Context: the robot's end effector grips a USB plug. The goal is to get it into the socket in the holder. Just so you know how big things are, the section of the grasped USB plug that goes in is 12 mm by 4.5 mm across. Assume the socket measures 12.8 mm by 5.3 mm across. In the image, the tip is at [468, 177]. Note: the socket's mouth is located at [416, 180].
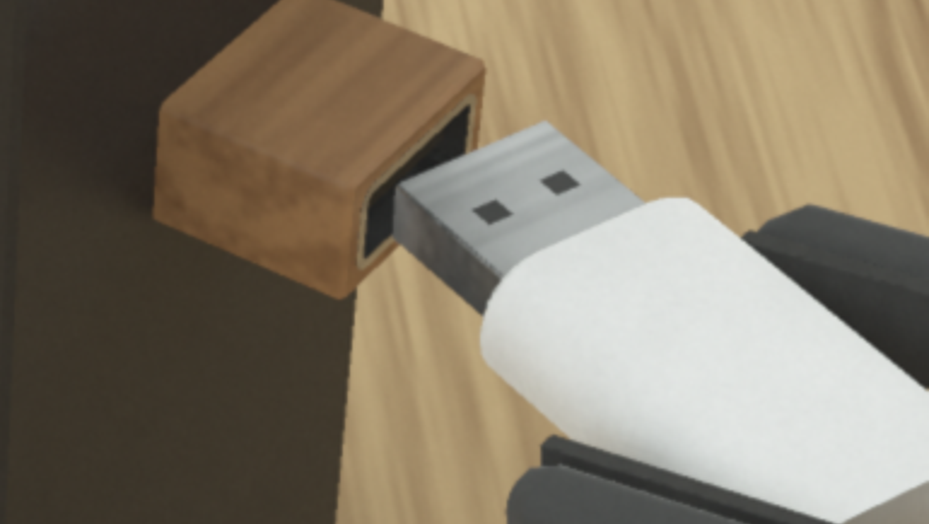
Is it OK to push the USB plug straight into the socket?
Not yet. Tilt the USB plug's tail end 14 degrees up in the image and 17 degrees away from the camera, pivoting on its tip. Roll it 3 degrees clockwise, as seen from its tail end. Shift the USB plug 1.4 mm down in the image and 1.2 mm away from the camera. Then guide it straight in.
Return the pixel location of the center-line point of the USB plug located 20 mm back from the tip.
[670, 350]
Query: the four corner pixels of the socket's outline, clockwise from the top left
[367, 196], [470, 100], [463, 165], [361, 262]
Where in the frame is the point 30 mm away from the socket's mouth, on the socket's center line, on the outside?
[841, 358]
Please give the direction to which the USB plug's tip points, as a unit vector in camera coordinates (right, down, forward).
[-0.52, -0.52, 0.67]
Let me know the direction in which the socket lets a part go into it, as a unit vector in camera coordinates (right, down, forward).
[-0.80, -0.36, 0.47]
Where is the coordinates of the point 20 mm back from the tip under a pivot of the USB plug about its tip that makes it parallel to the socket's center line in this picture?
[751, 295]
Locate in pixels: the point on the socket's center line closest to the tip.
[465, 201]
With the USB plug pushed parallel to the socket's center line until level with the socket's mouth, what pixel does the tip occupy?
[418, 157]
